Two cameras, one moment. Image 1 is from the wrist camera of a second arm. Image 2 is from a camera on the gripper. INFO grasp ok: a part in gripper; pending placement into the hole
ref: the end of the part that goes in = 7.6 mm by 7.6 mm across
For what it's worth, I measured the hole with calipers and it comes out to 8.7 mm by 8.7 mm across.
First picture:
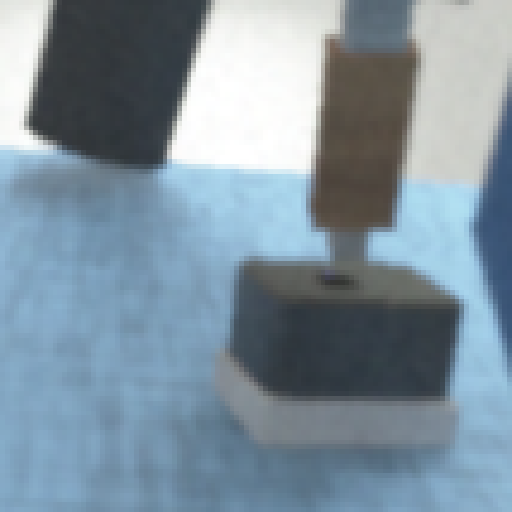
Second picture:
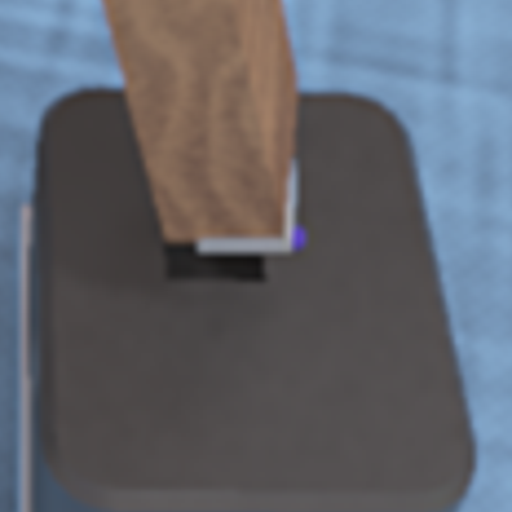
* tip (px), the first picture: [346, 252]
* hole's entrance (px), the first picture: [338, 281]
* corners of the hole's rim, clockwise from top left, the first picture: [311, 275], [350, 276], [365, 287], [326, 286]
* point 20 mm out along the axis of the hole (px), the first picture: [352, 184]
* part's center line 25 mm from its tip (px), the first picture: [360, 141]
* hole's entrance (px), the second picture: [212, 237]
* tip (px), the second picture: [249, 218]
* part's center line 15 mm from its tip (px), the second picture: [220, 92]
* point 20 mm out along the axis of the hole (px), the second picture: [242, 94]
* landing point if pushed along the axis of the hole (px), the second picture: [240, 254]
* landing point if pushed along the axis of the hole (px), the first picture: [342, 278]

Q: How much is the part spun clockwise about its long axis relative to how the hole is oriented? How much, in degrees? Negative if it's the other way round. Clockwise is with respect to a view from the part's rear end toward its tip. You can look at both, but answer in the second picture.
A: 11

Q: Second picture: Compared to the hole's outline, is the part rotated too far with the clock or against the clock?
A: with

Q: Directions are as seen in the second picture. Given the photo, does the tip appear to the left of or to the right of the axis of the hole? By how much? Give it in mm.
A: 2.7 mm right

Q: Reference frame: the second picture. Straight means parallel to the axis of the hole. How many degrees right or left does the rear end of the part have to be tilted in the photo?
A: 17° right.

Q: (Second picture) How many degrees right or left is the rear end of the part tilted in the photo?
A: 17° left.

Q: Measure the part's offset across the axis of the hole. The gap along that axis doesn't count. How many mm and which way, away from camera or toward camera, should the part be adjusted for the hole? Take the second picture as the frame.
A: 1.0 mm away from the camera.

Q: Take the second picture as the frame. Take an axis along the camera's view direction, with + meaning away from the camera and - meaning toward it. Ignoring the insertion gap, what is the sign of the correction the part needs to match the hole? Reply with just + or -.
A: +

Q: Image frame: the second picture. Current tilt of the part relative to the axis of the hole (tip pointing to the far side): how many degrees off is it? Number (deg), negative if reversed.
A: -3

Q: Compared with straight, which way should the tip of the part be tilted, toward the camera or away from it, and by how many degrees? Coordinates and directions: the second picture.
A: Away from the camera, 3°

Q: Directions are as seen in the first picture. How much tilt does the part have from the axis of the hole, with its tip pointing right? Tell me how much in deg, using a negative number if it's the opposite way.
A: 1

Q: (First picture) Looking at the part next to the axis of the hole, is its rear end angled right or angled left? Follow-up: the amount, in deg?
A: 1° left

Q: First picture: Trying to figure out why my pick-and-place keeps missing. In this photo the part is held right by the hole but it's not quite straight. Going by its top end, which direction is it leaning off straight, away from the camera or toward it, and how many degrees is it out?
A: Toward the camera, 18°

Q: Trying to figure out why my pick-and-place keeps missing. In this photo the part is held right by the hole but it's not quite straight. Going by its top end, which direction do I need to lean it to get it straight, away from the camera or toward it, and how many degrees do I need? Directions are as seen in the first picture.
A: Away from the camera, 18°
